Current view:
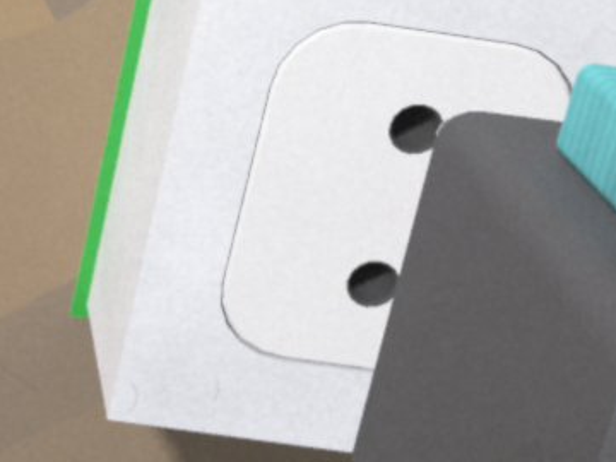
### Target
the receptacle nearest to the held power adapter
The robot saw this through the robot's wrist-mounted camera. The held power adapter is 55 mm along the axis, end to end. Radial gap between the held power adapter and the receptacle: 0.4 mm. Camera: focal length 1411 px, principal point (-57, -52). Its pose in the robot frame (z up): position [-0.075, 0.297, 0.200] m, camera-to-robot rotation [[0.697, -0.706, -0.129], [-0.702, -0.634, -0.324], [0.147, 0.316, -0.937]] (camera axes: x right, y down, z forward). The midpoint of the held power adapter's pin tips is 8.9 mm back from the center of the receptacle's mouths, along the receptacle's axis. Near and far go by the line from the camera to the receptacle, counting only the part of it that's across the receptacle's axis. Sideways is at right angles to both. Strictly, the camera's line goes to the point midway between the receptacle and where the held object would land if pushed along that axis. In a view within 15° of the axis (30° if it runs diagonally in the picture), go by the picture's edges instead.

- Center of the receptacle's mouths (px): (394, 208)
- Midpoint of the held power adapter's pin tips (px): (433, 217)
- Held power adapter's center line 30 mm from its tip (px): (554, 392)
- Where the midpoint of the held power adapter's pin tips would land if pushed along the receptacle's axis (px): (406, 177)
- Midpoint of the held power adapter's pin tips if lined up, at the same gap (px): (420, 249)
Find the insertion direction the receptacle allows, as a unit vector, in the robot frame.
[0.09, -0.12, -0.99]
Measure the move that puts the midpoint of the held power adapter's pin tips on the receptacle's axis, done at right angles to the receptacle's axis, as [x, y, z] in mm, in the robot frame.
[-3.3, -1.9, -0.1]
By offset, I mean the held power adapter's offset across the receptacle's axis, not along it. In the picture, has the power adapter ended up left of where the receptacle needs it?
No
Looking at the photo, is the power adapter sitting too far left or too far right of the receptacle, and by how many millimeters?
Too far right, 3 mm
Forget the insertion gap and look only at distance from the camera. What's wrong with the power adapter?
Too close to the camera.
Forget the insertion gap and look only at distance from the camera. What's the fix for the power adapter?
Move it away from the camera.
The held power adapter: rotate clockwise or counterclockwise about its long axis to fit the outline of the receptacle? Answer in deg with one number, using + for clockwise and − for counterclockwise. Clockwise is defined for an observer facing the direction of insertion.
+1
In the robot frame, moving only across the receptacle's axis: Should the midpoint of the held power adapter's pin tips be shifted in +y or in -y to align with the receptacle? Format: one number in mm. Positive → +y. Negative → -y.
-2
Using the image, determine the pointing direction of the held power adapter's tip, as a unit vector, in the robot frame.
[0.09, -0.12, -0.99]
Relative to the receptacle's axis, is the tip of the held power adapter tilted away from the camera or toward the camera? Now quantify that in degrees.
0°
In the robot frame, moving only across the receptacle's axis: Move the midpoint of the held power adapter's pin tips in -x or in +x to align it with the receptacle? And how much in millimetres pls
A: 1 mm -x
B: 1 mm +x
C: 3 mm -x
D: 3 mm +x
C
